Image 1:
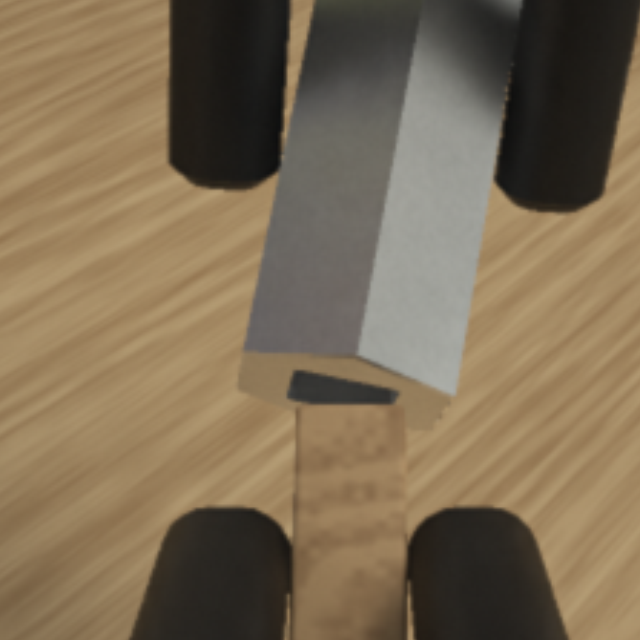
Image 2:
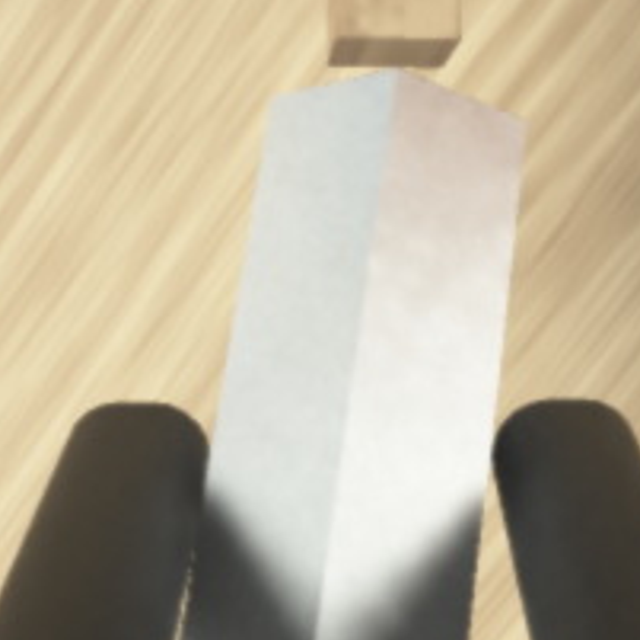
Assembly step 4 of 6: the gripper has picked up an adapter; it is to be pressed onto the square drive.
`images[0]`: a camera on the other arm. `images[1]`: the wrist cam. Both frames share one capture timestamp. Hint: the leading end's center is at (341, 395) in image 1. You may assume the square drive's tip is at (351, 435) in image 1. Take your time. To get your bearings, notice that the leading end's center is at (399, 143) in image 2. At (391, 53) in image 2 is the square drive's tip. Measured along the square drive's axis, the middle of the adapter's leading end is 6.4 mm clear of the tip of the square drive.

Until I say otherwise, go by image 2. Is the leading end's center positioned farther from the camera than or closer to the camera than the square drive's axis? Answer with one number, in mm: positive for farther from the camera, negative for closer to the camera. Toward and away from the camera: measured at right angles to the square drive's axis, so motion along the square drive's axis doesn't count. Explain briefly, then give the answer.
Image 2: leading end at (399, 143), square drive at (391, 53)
Image 1: leading end at (341, 395), square drive at (351, 435)
Let g be the gap along the axis, d the offset away from image 2's camera, and s the offset to the right in image 2
s ≈ 0.6 mm
In image 2 it looks 6.9 mm out along the axis: 0.97 g + 0.24 d = 6.9
In image 1 it looks 3.8 mm out along the axis: 0.83 g - 0.56 d + 0.06 s = 3.8
Solving: g = 6.4 mm, d = 2.8 mm
Final answer: 2.8

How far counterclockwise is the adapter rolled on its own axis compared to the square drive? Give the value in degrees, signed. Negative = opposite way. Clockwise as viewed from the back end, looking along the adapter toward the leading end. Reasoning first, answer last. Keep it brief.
Across its leading end, its midline runs from (278, 131) to (523, 155)
Matched to the square drive, that would run from (278, 121) to (520, 164)
So it's rolled about 9° counterclockwise
Final answer: 9

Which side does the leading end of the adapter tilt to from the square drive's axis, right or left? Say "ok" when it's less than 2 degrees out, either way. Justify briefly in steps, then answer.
Leading end at (399, 143)
30 mm back along its center line: (349, 504)
If it were straight, that would be at (402, 524)
The difference has a component of 51.3 px left
At about 13.16 px/mm, that's 51.3 / 13.16 = 3.9 mm
Its back end leans asin(3.9 / 30) = 7° that way, so its leading end points right
Final answer: right

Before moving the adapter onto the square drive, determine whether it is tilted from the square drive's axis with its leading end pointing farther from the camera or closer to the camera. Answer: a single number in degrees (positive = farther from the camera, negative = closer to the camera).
19
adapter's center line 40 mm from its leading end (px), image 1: (412, 16)
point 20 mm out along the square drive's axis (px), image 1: (352, 263)
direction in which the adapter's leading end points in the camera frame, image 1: [-0.18, 0.96, -0.23]
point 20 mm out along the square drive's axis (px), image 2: (393, 312)
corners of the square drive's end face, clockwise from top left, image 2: (336, 36), (462, 38), (443, 68), (325, 66)
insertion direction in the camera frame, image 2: [-0.01, -1.00, 0.02]
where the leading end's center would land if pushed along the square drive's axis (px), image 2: (399, 61)
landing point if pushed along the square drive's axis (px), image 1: (340, 452)
